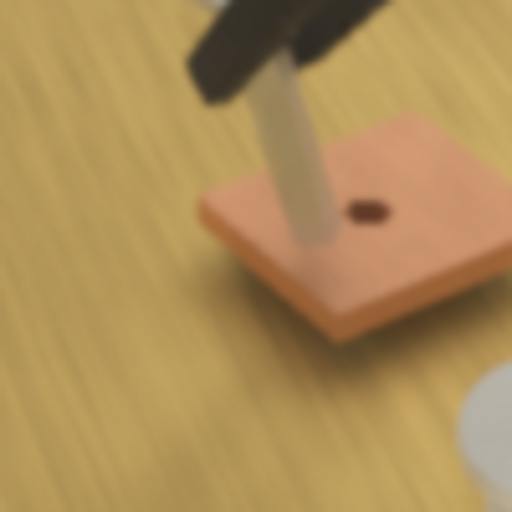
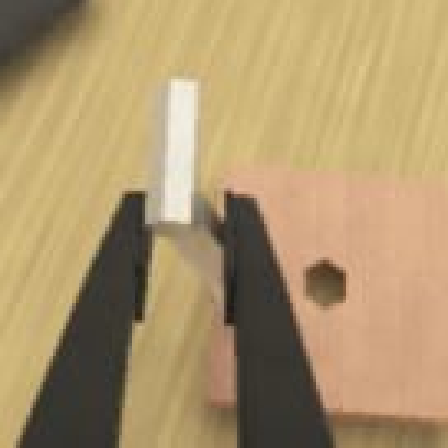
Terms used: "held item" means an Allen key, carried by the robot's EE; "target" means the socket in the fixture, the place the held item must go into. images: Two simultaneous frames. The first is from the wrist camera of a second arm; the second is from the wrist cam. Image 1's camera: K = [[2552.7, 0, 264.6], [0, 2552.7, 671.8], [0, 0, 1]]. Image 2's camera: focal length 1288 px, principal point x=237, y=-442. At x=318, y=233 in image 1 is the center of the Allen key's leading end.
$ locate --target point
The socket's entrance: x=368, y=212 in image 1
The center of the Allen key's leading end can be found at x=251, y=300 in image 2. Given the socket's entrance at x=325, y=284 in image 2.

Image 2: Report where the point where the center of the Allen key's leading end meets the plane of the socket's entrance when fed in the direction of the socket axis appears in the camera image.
x=249, y=307

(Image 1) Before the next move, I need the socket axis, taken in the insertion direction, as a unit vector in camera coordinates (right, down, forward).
[0.00, 0.71, 0.70]

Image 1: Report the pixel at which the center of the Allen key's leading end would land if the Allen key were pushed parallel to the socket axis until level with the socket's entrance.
x=317, y=254

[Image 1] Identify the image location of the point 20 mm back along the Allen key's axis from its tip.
x=271, y=89

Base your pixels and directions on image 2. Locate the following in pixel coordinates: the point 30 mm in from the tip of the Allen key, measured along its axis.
x=176, y=204

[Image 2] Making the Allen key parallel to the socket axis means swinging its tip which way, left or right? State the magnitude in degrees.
Left, 17°

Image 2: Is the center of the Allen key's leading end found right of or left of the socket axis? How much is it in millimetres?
Left, 7.9 mm

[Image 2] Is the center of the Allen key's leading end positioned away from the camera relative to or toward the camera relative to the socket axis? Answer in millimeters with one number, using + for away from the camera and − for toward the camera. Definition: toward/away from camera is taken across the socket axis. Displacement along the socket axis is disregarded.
-4.8

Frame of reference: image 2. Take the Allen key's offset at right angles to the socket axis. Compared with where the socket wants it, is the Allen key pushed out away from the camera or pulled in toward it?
Pulled in

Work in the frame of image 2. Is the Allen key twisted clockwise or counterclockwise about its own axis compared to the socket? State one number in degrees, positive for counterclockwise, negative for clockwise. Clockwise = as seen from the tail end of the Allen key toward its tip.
2
